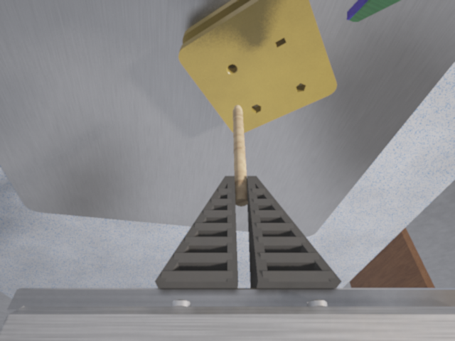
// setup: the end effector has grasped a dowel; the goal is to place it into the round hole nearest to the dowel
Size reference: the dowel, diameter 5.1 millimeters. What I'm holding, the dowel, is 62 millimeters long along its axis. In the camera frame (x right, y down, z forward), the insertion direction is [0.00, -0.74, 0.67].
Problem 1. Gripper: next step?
Shift the dowel 2.4 mm left. Then push it straight in.
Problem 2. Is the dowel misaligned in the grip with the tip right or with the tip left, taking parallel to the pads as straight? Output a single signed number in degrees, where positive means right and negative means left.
0
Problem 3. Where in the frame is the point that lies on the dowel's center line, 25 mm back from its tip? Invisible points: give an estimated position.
(238, 138)
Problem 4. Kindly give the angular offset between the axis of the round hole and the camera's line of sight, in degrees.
28
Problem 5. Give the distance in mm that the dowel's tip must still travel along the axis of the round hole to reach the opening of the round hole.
40.9 mm
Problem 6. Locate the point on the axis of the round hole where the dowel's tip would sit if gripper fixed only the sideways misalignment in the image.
(233, 107)
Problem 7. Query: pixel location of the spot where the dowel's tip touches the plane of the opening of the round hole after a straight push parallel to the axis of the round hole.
(235, 69)
